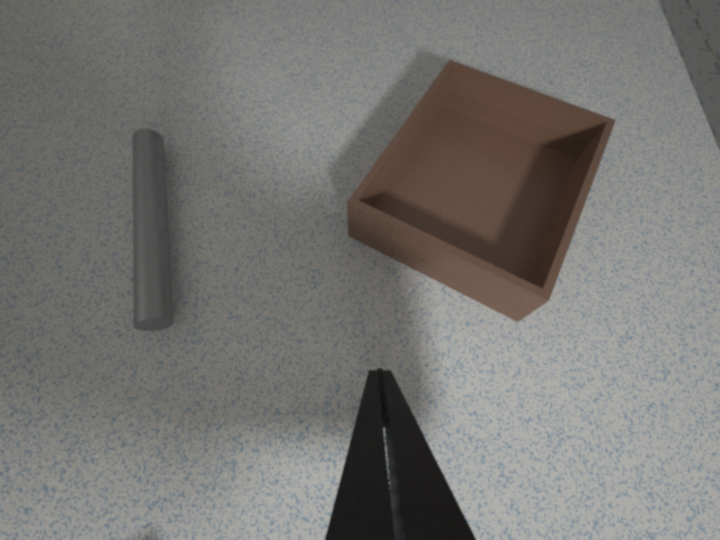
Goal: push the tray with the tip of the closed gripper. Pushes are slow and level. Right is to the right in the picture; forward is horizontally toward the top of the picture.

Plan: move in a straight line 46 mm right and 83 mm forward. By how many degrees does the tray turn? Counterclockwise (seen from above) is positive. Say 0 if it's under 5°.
0

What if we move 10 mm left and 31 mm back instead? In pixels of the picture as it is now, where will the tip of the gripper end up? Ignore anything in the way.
(356, 455)

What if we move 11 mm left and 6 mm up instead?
(354, 377)
